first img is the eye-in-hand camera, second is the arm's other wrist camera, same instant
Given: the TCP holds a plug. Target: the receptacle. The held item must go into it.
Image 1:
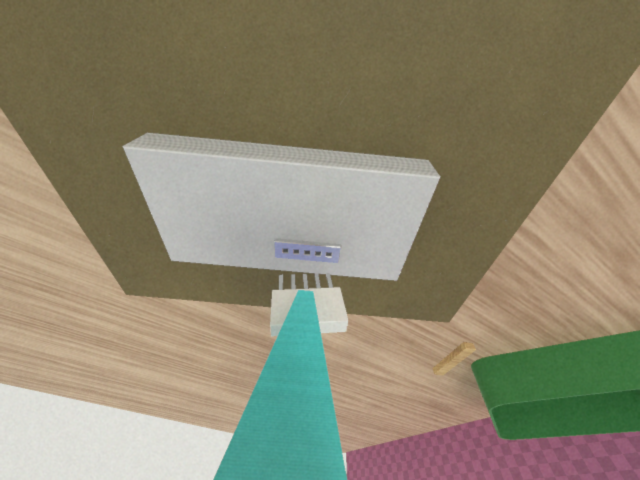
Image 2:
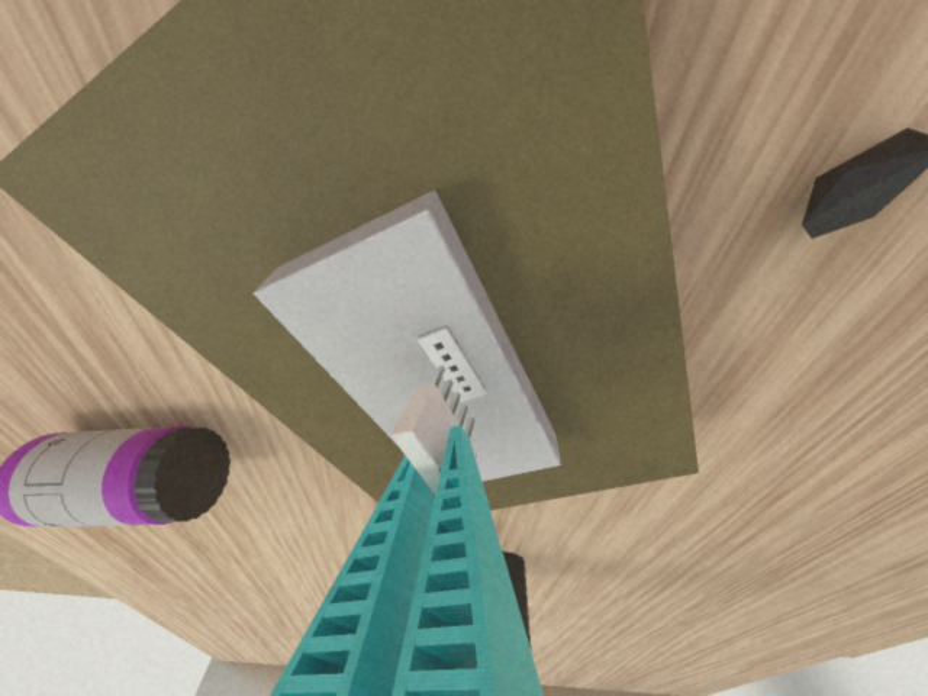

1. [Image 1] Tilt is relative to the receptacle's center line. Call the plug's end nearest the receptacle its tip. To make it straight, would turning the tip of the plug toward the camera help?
Yes

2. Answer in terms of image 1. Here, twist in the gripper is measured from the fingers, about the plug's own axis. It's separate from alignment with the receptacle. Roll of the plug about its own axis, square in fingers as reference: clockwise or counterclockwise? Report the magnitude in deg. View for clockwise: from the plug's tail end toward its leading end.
1° counterclockwise

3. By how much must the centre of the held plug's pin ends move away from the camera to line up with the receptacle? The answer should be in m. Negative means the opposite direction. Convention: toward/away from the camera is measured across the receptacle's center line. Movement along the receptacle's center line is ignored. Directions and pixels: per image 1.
-0.0023

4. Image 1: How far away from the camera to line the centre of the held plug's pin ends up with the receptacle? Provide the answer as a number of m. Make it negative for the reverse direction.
-0.0023

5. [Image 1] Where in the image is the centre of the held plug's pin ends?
[304, 275]

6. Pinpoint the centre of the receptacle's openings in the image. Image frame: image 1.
[307, 252]

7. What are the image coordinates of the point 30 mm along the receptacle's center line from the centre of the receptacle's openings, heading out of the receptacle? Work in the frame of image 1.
[300, 307]

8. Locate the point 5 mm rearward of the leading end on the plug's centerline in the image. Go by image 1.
[305, 283]

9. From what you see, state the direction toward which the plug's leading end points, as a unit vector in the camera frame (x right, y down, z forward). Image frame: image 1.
[-0.11, -0.55, 0.83]

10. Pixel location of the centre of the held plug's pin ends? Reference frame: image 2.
[457, 394]

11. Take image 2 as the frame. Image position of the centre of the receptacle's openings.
[453, 369]

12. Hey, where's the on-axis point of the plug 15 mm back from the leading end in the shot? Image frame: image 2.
[444, 432]

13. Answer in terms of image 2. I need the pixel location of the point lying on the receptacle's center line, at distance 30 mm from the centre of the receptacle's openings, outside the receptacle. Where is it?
[445, 448]

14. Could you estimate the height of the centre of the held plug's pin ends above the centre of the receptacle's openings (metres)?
0.0119

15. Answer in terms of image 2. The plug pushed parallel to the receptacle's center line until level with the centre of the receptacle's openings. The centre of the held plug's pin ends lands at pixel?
[459, 367]

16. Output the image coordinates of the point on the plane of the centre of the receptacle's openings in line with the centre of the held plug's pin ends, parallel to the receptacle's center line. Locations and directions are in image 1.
[307, 256]
